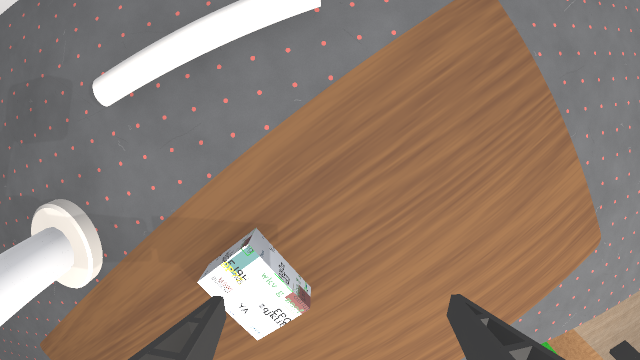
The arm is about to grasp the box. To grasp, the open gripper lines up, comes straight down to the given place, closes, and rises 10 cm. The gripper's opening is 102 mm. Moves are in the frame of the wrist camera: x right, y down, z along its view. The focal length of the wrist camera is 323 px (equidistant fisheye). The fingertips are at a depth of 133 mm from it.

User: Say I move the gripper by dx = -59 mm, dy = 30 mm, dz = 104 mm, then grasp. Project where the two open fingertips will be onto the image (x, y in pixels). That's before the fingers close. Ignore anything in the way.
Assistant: [194, 288] and [320, 294]

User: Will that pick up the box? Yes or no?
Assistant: Yes
